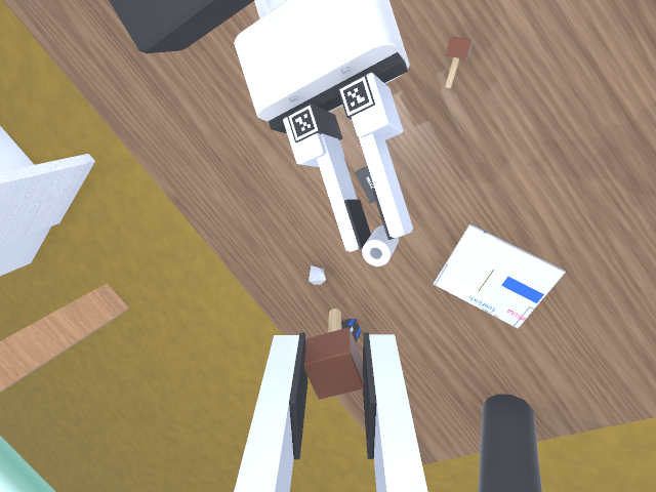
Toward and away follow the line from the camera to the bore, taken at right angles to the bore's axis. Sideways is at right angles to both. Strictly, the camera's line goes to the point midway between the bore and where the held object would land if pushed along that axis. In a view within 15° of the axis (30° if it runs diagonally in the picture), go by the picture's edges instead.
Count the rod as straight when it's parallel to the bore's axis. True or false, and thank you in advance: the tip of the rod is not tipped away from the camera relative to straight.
False
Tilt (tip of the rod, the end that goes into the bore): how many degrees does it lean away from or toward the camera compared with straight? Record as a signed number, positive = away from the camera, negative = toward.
10°
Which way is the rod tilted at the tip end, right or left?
Left
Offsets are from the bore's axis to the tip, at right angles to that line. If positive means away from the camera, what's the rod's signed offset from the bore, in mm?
-3.1 mm
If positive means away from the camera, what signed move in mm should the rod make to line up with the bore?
+3.1 mm
